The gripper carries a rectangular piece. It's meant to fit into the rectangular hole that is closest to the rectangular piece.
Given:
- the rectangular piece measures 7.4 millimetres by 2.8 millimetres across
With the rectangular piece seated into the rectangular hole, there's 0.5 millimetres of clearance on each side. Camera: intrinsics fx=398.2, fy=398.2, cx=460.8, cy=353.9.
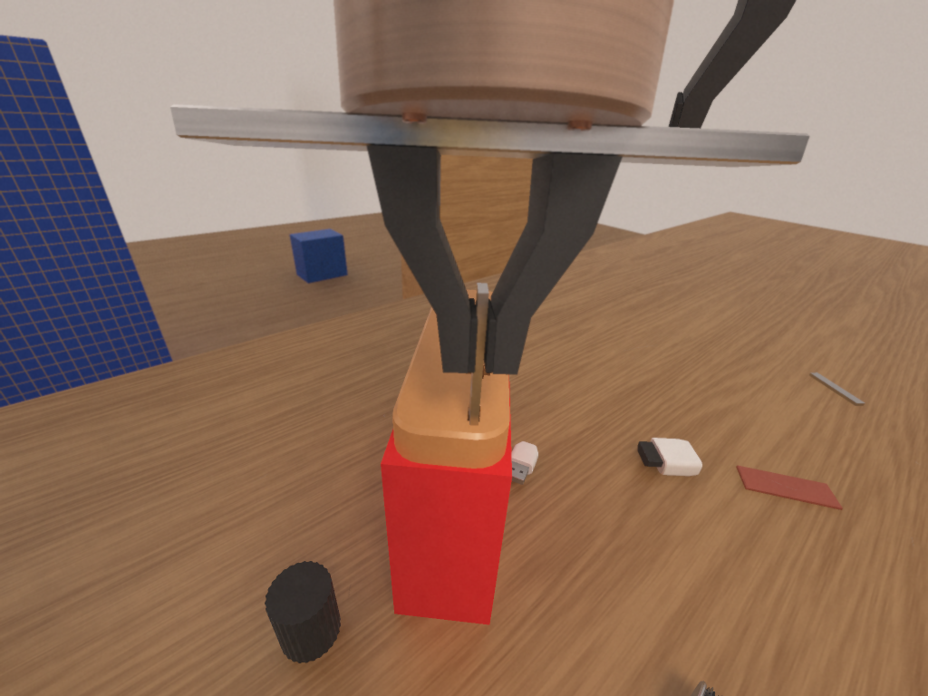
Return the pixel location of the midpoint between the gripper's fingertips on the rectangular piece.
(478, 358)
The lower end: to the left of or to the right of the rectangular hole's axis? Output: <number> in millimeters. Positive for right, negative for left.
0
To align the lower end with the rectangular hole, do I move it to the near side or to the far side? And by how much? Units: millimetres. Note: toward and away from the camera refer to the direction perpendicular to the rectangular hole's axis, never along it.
Far side, 3 mm
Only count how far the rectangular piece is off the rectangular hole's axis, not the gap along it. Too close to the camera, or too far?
Too close.
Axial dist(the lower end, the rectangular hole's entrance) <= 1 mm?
Yes
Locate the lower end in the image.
(473, 417)
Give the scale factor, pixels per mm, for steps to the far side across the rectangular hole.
1.9
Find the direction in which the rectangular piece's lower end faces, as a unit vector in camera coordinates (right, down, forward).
[-0.04, 0.86, 0.52]
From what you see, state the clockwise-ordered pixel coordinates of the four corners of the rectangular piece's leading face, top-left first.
(469, 410), (477, 410), (478, 425), (469, 425)
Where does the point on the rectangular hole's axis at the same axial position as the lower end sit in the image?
(474, 412)
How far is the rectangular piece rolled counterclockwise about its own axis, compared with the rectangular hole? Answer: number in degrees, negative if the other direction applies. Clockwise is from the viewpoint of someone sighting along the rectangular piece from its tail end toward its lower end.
+5
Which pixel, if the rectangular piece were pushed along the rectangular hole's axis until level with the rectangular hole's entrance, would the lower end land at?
(473, 418)
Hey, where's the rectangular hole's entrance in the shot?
(474, 412)
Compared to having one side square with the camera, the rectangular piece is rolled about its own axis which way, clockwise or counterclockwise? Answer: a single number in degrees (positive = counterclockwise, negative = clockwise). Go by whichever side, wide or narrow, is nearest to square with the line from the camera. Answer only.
+5
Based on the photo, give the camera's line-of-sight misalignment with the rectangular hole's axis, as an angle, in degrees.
51°
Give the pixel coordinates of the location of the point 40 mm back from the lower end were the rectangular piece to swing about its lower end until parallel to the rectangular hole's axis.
(481, 306)
